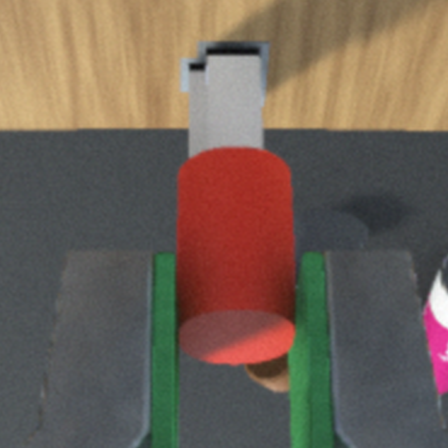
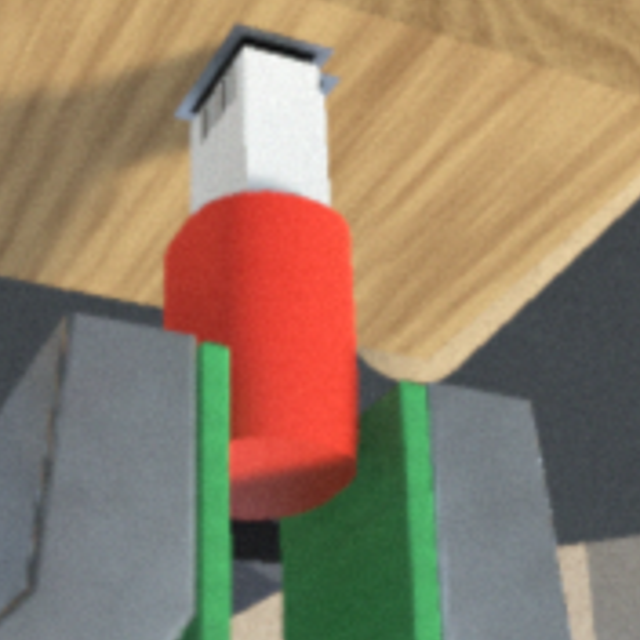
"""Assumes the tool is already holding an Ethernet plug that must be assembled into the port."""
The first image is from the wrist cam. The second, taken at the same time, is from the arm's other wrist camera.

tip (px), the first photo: (231, 82)
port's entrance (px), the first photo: (232, 75)
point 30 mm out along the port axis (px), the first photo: (236, 283)
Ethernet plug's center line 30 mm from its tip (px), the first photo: (235, 292)
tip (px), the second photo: (252, 93)
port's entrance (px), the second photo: (251, 83)
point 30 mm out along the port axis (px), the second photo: (258, 398)
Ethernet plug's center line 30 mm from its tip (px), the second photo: (259, 411)
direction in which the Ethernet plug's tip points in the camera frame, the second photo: [0.00, -0.90, 0.44]
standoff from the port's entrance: 1.1 mm
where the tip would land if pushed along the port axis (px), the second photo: (252, 83)
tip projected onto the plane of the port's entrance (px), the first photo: (231, 75)
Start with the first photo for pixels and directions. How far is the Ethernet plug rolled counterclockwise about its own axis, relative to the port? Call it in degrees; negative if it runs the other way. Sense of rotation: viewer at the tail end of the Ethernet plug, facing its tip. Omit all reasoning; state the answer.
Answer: 0
